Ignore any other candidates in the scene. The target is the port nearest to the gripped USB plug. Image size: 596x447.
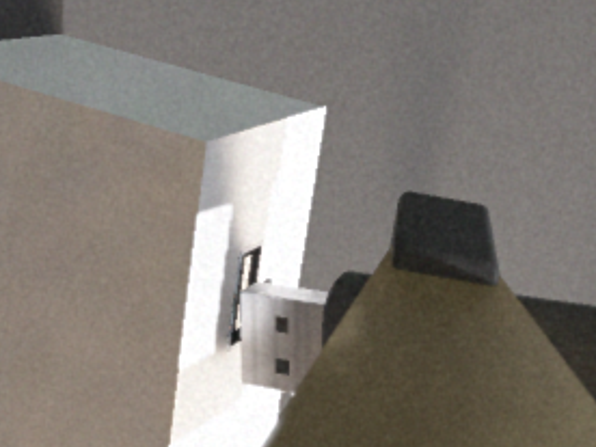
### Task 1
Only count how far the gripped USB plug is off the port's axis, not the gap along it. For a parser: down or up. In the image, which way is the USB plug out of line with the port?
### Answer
down

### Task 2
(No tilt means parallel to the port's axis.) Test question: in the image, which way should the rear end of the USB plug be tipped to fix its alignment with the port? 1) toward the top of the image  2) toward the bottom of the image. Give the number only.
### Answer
2

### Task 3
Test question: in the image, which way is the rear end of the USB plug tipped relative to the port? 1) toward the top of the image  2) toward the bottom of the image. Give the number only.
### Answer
1

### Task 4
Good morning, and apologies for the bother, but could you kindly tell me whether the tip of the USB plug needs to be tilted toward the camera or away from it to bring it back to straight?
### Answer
Toward

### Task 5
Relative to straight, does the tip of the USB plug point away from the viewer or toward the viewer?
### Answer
away

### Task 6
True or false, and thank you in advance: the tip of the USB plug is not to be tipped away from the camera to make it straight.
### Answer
True
